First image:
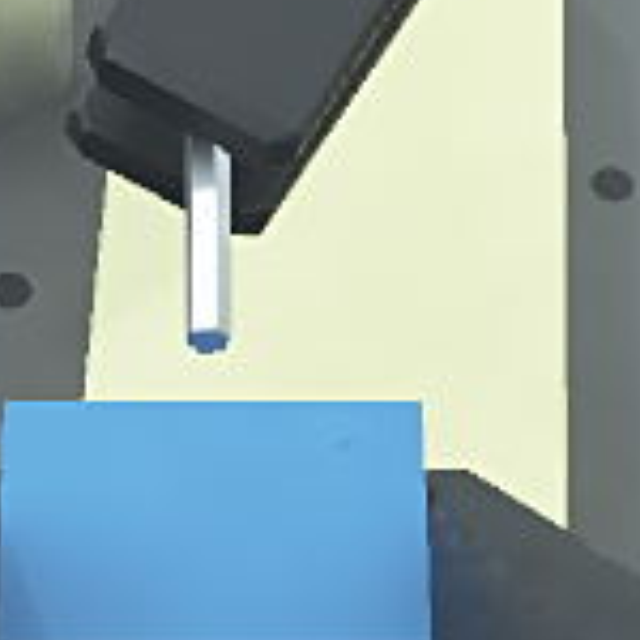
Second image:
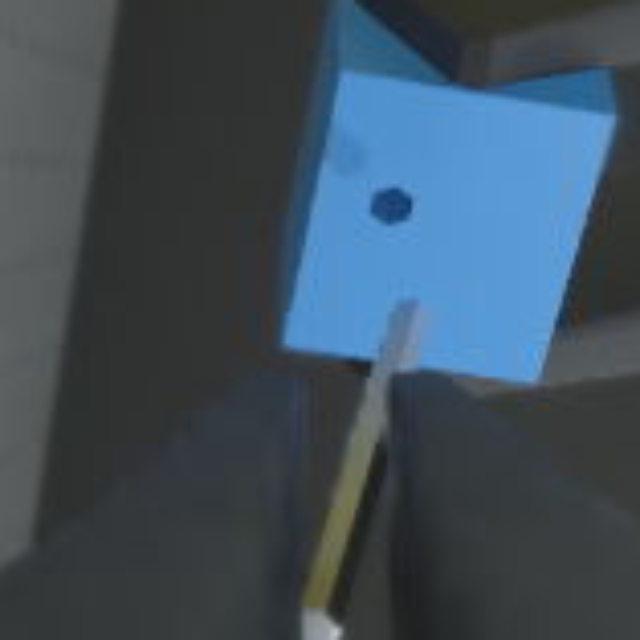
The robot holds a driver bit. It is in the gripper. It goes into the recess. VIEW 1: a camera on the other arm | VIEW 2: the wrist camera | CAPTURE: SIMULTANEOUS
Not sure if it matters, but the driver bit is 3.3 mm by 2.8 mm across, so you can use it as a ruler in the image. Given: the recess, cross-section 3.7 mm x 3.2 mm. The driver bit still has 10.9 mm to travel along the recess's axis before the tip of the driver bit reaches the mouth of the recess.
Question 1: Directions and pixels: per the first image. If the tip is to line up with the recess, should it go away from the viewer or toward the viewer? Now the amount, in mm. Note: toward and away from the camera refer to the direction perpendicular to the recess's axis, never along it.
1.6 mm away

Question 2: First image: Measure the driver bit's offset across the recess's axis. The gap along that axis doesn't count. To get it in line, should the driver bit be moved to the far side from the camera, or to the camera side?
To the far side from the camera, 1.6 mm.

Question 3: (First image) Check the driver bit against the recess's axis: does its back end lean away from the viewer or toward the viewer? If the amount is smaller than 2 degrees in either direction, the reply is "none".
Away

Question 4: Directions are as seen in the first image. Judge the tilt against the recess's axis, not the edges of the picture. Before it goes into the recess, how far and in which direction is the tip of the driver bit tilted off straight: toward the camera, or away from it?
12° toward the camera

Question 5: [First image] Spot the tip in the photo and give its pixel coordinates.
(208, 342)

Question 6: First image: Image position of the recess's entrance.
(242, 500)

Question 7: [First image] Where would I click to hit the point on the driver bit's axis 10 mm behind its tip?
(208, 230)

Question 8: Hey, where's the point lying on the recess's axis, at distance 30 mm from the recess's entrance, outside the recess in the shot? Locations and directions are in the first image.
(240, 113)

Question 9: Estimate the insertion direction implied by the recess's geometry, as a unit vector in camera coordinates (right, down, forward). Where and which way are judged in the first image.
[0.00, 0.93, -0.37]

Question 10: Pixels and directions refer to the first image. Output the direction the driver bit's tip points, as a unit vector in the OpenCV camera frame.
[0.00, 0.84, -0.55]

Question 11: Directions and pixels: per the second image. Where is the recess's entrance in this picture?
(391, 206)

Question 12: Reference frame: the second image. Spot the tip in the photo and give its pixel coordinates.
(410, 315)

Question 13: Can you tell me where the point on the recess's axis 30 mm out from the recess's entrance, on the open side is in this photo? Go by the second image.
(403, 447)

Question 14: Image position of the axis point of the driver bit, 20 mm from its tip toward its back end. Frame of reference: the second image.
(362, 474)

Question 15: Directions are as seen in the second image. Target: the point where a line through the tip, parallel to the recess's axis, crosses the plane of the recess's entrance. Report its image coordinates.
(406, 233)

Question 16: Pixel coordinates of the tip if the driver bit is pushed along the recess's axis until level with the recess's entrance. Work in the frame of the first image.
(208, 490)
